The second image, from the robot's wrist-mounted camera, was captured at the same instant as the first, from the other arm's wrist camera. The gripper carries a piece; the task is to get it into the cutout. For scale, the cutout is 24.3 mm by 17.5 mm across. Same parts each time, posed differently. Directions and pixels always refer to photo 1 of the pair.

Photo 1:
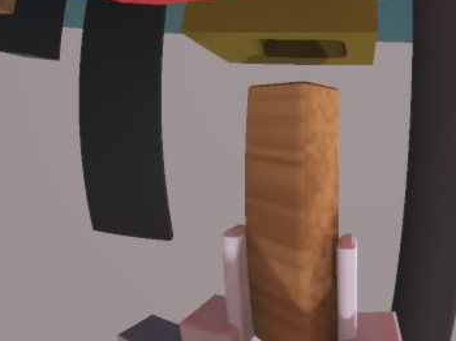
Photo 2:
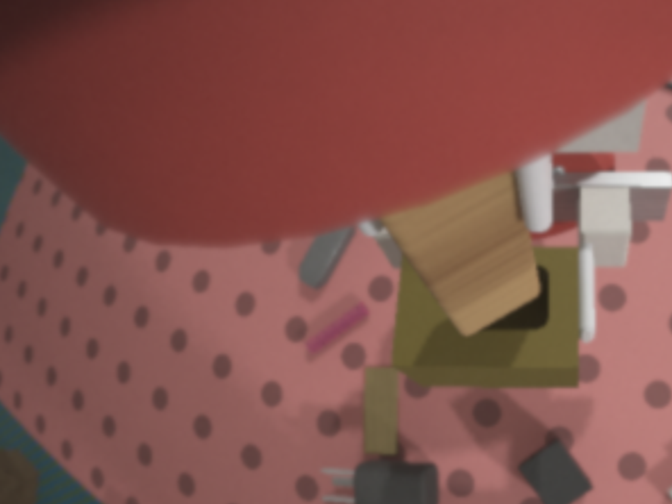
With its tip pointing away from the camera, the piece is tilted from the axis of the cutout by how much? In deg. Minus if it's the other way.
0.0
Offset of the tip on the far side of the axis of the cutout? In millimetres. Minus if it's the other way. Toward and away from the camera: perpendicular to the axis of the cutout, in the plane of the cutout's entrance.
2.3
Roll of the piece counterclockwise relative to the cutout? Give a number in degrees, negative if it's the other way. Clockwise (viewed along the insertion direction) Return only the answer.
31.5
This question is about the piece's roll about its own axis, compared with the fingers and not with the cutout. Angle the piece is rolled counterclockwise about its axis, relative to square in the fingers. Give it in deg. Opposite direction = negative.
31.5
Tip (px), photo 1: [292, 87]
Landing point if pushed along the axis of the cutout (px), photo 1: [294, 51]

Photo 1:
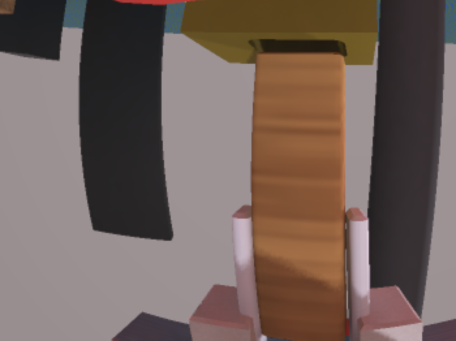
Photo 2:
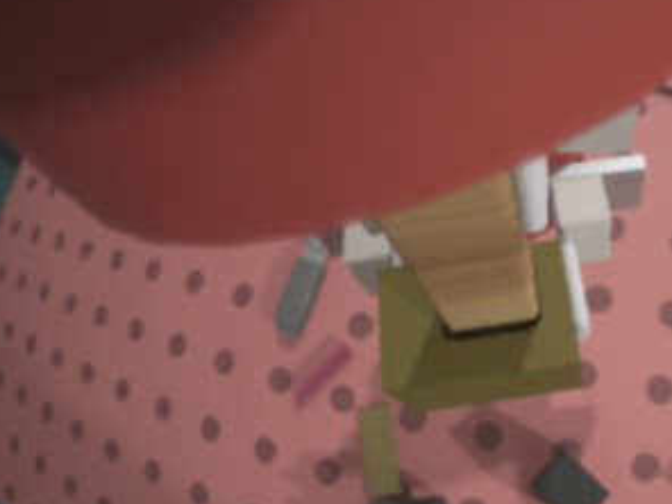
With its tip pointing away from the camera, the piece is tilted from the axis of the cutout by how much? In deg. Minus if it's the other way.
-0.1
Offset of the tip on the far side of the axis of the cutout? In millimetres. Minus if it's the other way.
-0.4
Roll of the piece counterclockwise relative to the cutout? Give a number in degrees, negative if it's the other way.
0.0
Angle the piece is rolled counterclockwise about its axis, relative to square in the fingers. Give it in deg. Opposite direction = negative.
9.0
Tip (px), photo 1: [302, 58]
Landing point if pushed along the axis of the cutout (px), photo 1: [303, 49]

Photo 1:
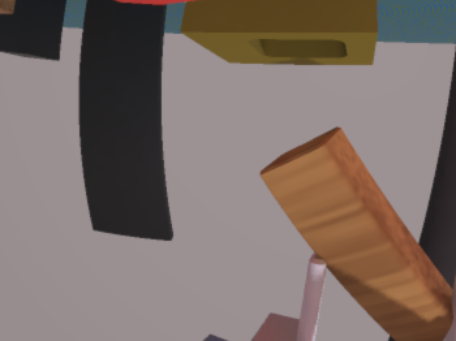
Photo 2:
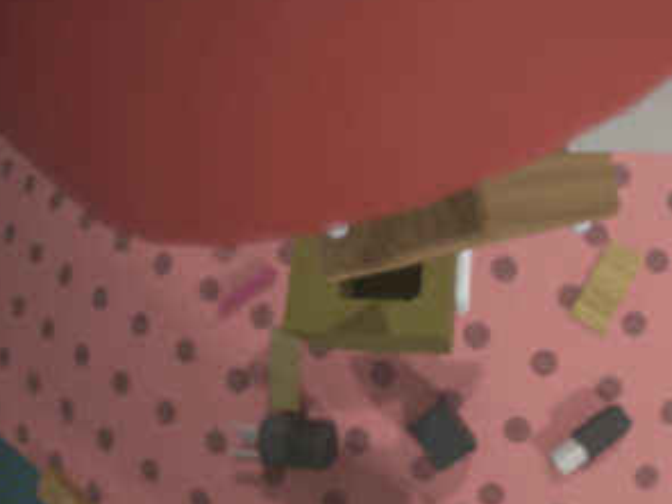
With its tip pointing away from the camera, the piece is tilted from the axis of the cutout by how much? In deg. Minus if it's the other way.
-4.5
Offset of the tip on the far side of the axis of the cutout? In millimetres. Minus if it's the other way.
1.8
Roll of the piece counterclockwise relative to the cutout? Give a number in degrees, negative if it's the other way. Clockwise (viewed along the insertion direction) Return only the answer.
19.0
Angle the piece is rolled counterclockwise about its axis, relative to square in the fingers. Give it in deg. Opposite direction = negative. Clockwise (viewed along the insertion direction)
13.5
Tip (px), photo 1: [298, 149]
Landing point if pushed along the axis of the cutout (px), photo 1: [302, 51]

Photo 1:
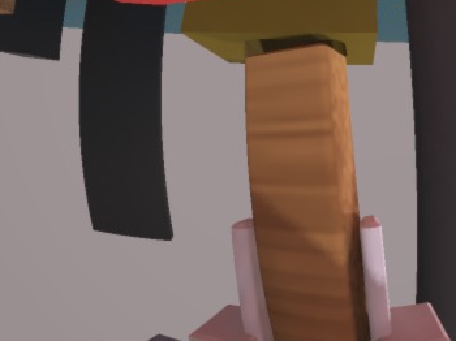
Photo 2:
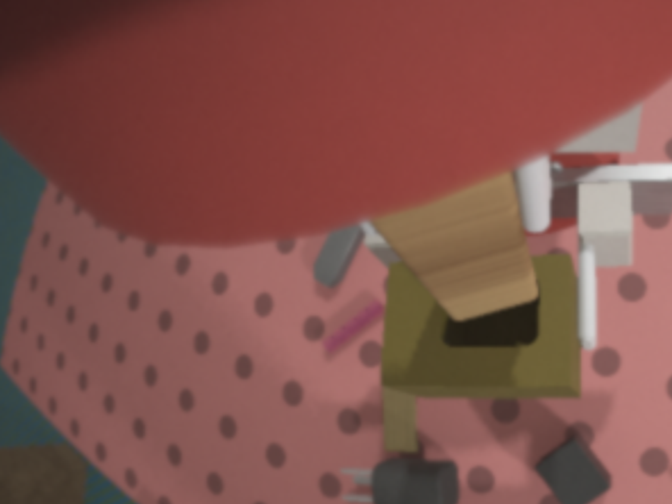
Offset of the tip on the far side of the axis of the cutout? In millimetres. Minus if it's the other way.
-6.1
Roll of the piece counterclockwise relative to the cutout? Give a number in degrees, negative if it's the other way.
15.9
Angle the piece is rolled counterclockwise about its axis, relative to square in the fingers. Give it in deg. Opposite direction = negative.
15.9
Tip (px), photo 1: [295, 56]
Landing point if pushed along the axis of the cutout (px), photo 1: [296, 42]

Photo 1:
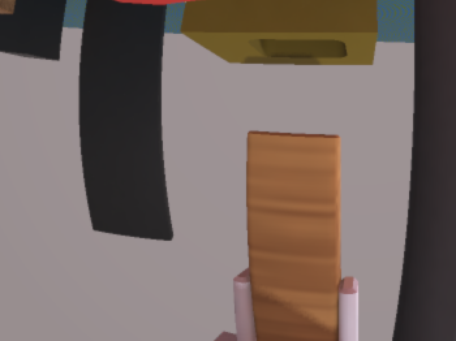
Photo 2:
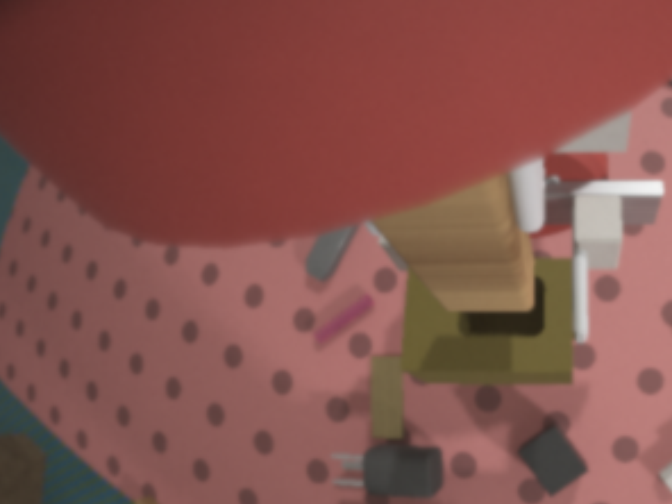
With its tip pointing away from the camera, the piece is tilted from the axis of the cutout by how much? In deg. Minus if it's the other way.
0.0
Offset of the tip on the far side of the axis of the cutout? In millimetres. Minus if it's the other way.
0.0
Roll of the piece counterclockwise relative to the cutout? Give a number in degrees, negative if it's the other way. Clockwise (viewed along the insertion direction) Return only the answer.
0.0
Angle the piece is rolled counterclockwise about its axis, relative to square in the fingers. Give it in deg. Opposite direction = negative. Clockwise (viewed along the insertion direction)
0.0
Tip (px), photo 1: [295, 133]
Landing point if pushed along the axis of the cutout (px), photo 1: [299, 49]
